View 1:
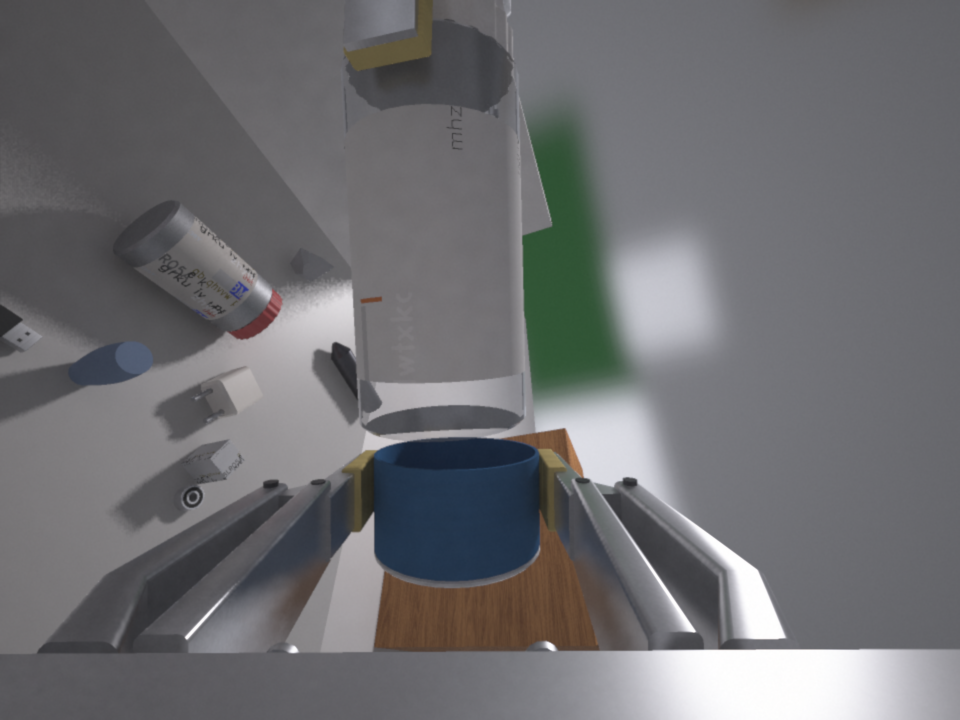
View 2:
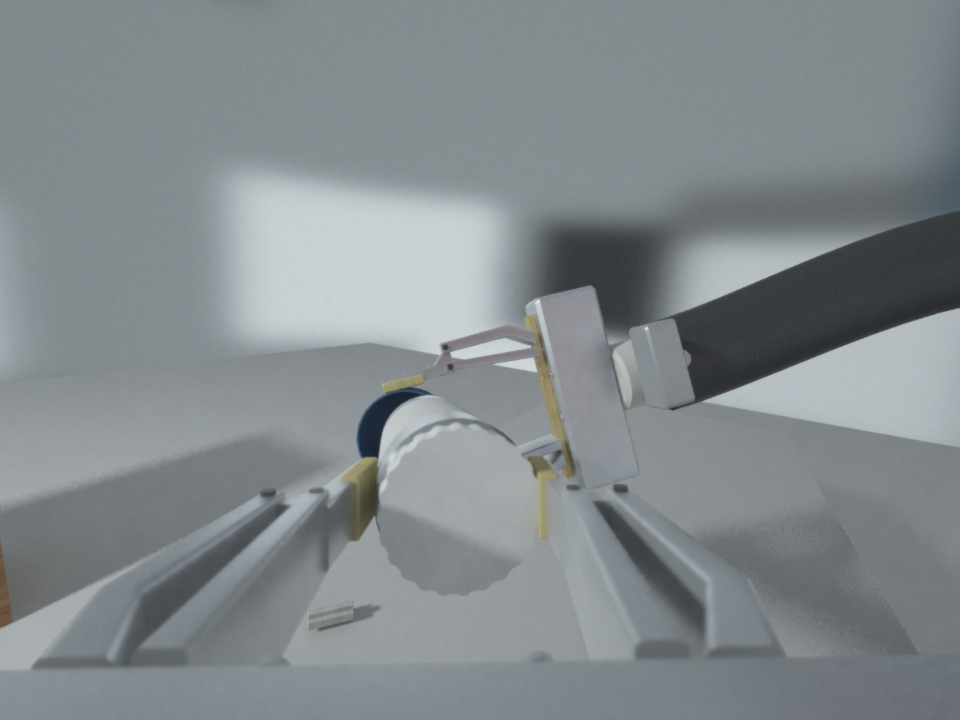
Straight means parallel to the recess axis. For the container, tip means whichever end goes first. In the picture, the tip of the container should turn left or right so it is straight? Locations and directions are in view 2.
right

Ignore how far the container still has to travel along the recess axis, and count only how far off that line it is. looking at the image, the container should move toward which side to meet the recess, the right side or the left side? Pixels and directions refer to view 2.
the left side

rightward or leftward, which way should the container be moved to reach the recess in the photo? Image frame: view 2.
leftward

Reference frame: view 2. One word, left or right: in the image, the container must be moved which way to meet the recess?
left
